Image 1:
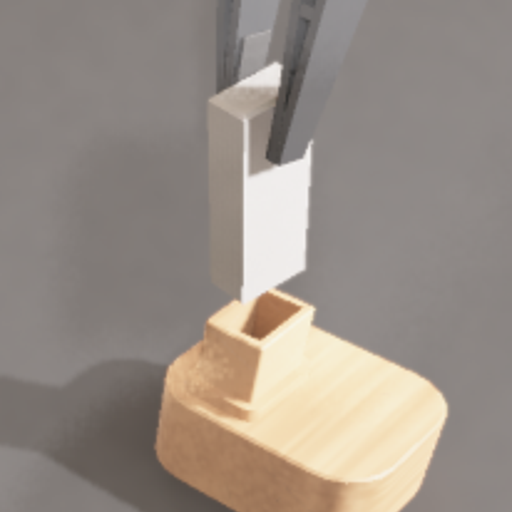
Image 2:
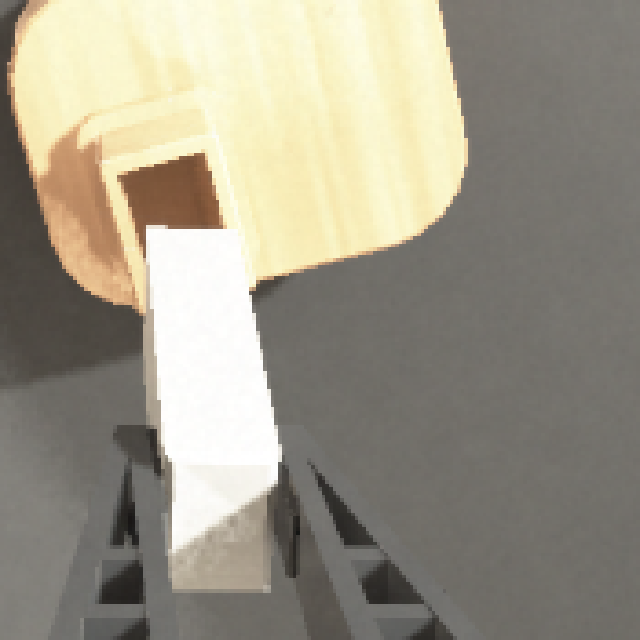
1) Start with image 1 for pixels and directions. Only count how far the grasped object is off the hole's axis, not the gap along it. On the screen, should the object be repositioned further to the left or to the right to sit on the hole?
It should be repositioned further to the right.

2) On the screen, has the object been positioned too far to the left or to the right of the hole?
It has been positioned too far to the left.

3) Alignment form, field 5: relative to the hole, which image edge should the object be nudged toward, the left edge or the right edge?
Right edge

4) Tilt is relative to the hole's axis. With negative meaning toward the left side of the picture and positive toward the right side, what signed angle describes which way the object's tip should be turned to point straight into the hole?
-8°

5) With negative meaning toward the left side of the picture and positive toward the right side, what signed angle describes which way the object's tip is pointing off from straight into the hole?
+8°

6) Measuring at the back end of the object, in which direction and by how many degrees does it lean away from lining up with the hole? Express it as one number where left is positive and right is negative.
+8°

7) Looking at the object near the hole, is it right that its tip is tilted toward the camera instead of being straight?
No

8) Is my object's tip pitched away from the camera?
Yes.

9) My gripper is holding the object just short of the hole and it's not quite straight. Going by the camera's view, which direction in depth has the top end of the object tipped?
Toward the camera

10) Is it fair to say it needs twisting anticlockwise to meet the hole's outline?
Yes

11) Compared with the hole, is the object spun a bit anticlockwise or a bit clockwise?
clockwise

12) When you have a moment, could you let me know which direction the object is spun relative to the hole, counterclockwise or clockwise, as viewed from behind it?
Clockwise

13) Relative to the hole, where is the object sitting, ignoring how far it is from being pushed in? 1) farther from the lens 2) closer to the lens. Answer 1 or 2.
2

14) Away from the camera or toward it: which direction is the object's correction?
Away from the camera.

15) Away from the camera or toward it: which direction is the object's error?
Toward the camera.
